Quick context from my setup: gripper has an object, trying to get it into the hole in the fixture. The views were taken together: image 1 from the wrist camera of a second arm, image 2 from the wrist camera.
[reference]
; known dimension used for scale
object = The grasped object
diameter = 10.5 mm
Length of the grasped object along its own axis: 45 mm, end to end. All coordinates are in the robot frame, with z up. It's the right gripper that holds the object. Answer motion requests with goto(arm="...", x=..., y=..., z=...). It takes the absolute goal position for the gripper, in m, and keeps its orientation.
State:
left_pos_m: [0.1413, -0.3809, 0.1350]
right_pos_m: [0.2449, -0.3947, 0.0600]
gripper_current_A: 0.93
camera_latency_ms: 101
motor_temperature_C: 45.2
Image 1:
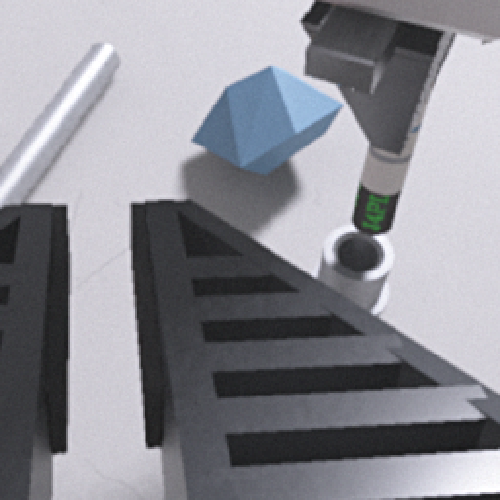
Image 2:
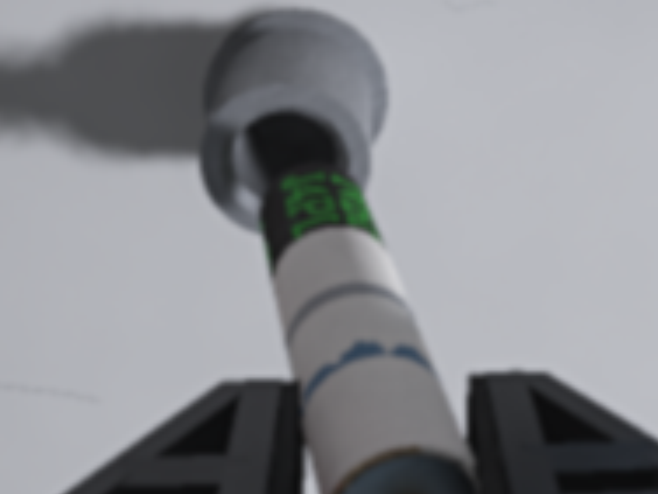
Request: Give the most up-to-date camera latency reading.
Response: 101 ms
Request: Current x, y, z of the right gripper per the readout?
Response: [0.2449, -0.3947, 0.0600]
